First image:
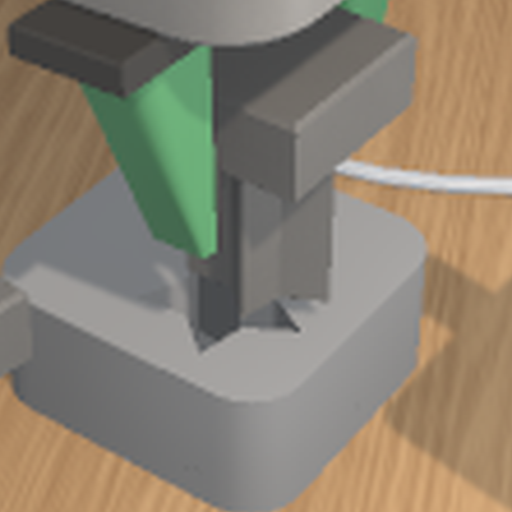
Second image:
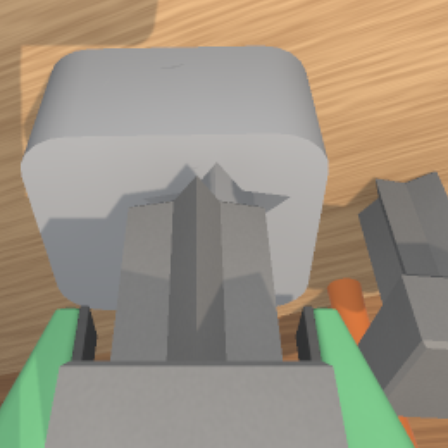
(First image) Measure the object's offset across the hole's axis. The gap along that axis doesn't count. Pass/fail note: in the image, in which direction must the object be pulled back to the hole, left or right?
Left
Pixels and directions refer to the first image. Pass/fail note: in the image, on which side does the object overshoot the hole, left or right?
Right
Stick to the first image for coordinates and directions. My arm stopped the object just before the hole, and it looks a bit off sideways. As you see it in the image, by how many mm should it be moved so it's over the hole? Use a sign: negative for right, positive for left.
+6.9 mm
